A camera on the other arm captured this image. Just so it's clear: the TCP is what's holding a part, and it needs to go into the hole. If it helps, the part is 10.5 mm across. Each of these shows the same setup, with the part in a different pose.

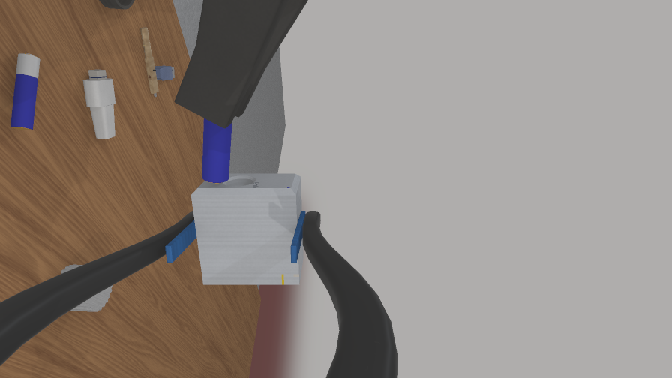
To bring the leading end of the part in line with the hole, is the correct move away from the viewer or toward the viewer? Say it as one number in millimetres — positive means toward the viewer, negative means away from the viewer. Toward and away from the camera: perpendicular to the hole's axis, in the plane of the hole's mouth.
-3.0
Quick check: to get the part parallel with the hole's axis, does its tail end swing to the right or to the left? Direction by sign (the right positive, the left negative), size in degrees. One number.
-8
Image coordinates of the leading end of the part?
[215, 178]
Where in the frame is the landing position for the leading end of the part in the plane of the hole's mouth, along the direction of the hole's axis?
[216, 185]
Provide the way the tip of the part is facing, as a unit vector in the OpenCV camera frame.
[-0.15, 0.92, 0.36]
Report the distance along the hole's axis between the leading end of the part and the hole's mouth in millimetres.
2.8 mm

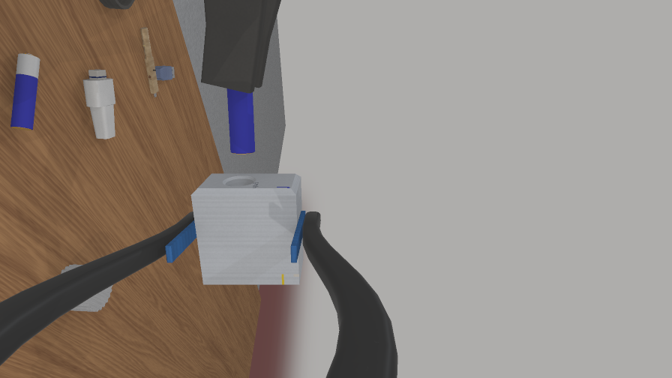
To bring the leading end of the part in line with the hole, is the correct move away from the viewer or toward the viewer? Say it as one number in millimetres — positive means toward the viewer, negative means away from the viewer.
9.0
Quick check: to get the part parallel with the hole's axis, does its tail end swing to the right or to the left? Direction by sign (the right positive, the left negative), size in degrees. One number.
-2
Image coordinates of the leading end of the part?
[242, 152]
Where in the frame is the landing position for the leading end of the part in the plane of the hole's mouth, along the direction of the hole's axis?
[244, 174]
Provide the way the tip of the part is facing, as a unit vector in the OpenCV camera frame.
[-0.01, 0.97, 0.25]
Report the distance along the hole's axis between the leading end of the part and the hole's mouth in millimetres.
9.9 mm

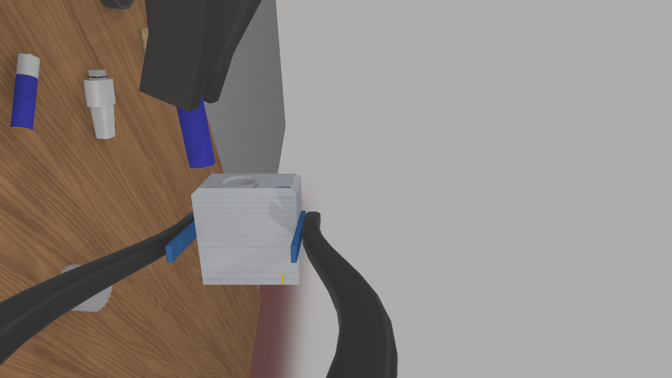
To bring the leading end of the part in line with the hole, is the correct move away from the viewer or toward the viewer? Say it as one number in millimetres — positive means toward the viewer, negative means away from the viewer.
4.7
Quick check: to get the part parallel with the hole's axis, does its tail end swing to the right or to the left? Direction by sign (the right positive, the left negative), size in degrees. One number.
4
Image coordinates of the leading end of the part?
[202, 165]
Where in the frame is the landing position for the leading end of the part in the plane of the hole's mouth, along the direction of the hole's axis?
[204, 180]
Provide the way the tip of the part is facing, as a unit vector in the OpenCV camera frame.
[0.08, 0.93, 0.35]
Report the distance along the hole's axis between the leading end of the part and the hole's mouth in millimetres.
6.8 mm

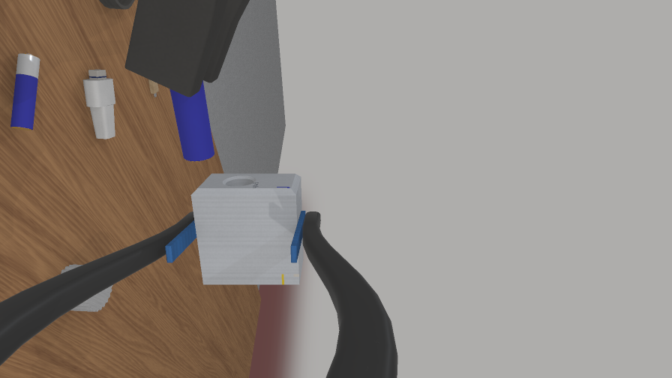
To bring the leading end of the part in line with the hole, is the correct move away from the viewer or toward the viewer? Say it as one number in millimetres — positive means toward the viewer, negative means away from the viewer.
-19.8
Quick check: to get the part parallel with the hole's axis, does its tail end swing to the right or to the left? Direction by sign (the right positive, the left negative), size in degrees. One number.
2
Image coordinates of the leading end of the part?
[199, 156]
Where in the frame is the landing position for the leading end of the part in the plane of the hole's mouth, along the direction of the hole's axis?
[204, 201]
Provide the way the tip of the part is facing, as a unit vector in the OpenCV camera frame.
[0.00, 0.88, 0.47]
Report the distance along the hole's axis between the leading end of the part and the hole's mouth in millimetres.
17.2 mm

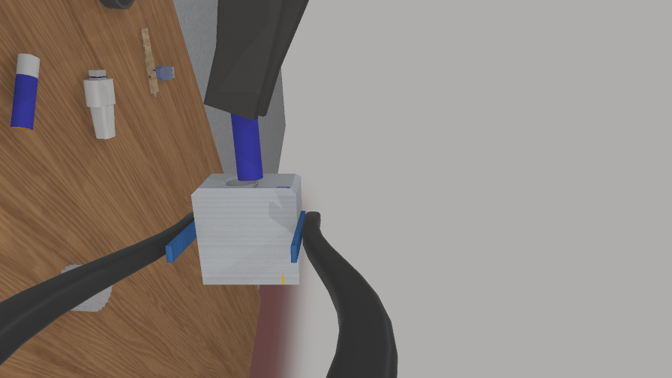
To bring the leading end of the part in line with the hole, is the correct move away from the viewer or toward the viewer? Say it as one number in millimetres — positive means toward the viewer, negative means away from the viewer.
-1.4
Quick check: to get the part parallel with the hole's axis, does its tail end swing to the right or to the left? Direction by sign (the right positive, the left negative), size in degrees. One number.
1
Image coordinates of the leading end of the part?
[250, 178]
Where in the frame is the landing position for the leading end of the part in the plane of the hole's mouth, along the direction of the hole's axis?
[250, 181]
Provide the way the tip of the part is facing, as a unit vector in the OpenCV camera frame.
[0.04, 0.97, 0.25]
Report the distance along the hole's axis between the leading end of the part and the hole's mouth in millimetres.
0.9 mm

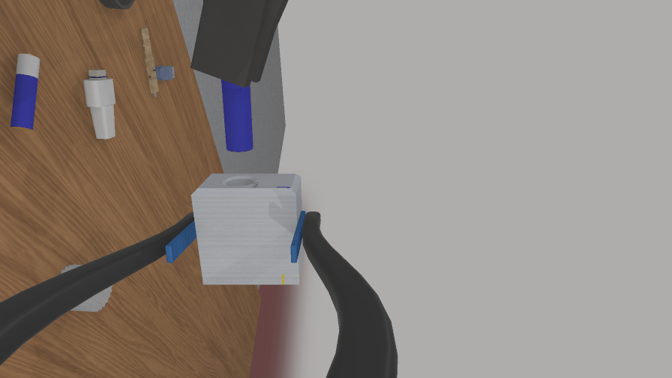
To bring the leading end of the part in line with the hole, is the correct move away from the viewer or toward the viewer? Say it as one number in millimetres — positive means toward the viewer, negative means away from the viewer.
-4.3
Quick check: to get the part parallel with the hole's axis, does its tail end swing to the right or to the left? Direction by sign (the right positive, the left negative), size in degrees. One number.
-1
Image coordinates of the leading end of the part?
[239, 149]
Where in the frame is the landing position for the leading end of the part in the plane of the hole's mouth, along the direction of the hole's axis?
[242, 183]
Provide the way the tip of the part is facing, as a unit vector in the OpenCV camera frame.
[-0.03, 0.93, 0.36]
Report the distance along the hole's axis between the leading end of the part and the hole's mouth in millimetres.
14.8 mm
